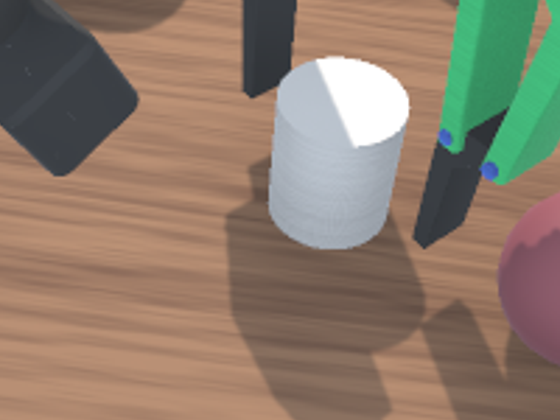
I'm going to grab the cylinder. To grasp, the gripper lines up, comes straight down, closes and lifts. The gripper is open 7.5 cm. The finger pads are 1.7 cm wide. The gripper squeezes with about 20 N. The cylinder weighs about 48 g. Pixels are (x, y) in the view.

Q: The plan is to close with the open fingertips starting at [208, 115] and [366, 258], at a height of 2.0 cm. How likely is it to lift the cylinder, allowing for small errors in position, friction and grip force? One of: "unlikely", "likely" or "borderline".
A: borderline
